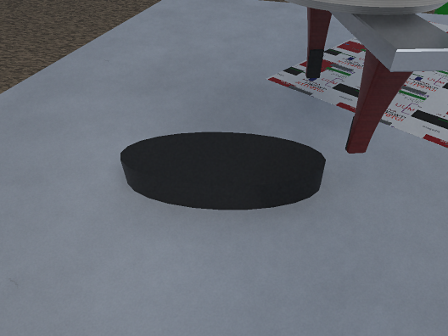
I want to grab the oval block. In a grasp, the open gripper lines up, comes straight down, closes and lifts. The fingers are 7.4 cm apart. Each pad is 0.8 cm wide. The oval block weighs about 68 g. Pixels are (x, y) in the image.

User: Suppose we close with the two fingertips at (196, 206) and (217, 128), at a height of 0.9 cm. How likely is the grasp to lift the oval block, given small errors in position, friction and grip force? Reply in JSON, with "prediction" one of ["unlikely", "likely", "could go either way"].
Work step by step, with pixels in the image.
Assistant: Way in: clear.
The fingers overlap it by 0.8 cm from their tips.
Width at the pads: 4.9 cm
Once gripped, the pads press on it head-on.
Weight: about 68 g
Center of mass: (223, 168), 1.0 cm horizontally from the middle of where it's gripped
The pads can hold that.
Answer: {"prediction": "likely"}
